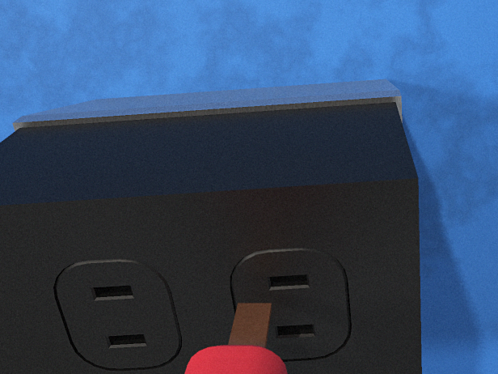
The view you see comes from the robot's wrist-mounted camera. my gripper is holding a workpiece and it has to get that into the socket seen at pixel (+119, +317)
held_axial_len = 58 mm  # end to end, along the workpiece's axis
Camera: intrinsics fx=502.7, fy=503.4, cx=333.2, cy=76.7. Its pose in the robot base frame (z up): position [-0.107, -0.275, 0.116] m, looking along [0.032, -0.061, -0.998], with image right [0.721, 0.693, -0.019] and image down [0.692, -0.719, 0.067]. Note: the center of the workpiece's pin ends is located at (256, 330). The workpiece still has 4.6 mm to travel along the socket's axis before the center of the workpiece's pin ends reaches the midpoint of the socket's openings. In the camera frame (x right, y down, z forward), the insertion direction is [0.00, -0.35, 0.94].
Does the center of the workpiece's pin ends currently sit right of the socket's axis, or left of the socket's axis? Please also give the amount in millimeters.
Right, 26.4 mm
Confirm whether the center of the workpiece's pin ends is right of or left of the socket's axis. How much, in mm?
Right, 26.4 mm
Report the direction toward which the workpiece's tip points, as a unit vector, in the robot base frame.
[-0.20, 0.18, -0.96]
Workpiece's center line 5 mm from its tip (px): (252, 352)
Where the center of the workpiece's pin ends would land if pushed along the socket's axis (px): (260, 312)
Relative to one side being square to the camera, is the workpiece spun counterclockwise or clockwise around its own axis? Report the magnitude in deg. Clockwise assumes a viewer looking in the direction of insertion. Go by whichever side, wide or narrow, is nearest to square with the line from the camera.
Counterclockwise, 10.7°
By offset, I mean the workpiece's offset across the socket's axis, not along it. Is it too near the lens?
Yes
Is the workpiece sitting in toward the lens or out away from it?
in
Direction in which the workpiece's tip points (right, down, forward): [0.00, -0.34, 0.94]
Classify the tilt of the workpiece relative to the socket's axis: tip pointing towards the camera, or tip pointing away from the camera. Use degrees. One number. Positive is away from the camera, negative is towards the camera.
0.6
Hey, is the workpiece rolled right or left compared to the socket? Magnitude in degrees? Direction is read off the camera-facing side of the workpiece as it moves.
Right, 4.2°
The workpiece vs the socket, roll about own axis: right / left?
Right
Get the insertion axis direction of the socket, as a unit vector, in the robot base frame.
[-0.21, 0.19, -0.96]
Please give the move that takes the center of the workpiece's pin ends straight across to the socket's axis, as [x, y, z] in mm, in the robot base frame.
[-19.7, -20.8, 0.2]
